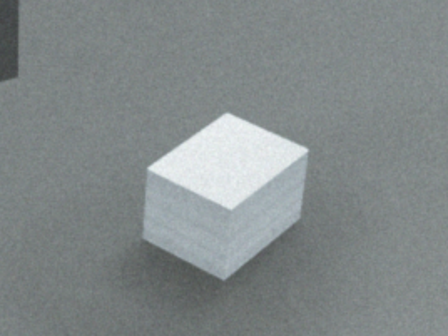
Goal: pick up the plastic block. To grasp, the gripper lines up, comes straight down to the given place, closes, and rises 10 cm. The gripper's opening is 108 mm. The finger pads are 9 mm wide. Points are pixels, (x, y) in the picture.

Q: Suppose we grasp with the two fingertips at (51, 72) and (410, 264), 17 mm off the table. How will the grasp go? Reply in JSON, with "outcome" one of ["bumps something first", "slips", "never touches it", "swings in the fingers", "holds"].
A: {"outcome": "holds"}
